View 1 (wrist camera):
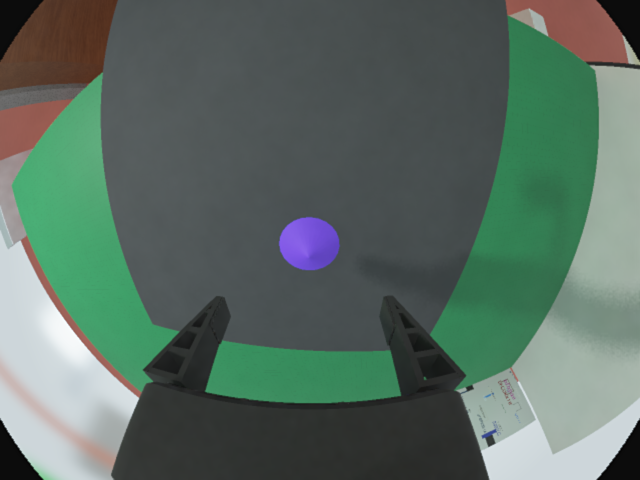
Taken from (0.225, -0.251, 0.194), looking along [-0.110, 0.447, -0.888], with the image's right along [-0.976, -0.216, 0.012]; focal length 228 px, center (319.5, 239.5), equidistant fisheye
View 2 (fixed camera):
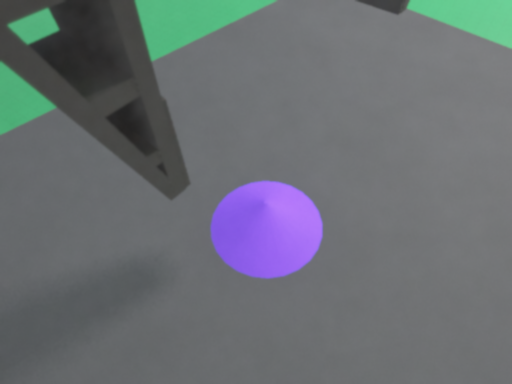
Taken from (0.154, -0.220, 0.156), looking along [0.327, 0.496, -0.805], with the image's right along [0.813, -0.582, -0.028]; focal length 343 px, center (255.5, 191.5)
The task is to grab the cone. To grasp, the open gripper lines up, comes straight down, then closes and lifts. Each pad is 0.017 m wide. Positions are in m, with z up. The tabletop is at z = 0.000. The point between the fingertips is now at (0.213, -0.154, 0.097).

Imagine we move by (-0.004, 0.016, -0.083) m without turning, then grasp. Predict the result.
It slips out of the fingers as they lift.
